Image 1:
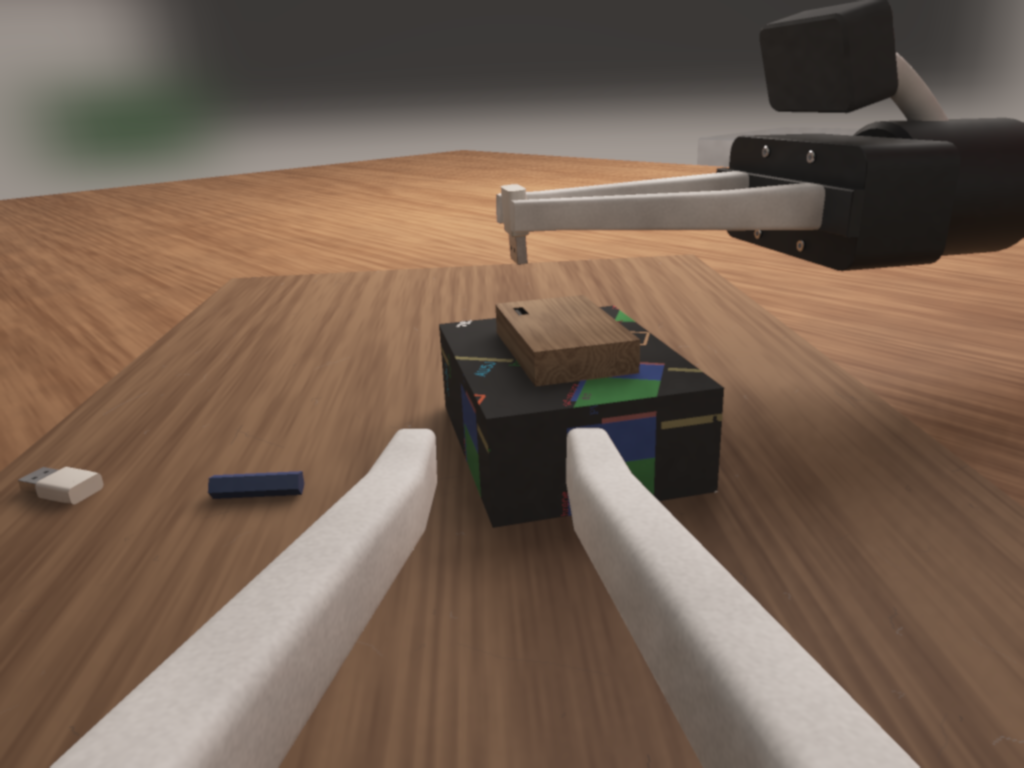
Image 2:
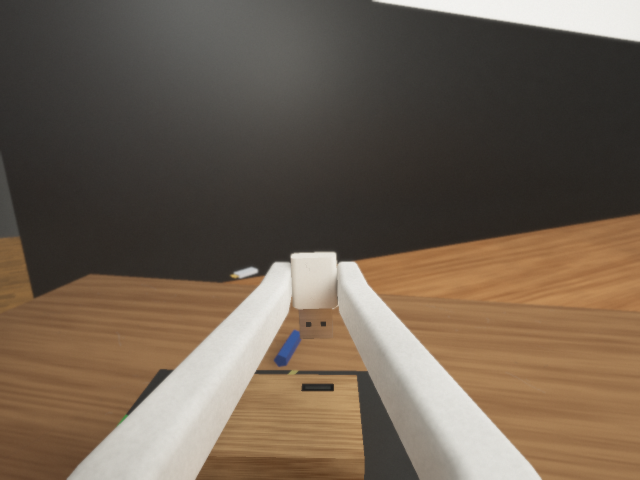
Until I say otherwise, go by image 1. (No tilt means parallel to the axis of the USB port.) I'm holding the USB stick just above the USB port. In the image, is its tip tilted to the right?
Yes
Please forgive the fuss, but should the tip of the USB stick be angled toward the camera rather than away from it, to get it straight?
Yes
